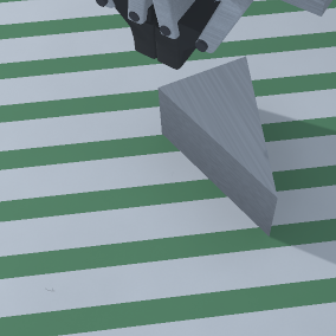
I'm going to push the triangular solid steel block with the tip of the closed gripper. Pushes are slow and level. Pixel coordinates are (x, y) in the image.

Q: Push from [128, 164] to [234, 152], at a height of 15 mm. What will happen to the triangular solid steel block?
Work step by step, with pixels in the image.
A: In the image, it goes mostly right.
The center of mass is at [224, 133]. Projected to the push's height, it's at [223, 138].
The push's line passes below the center of mass.
Pushing right, below the center of mass, turns it counterclockwise.
Answer: It slides, and turns counterclockwise by about 15° (seen from above).
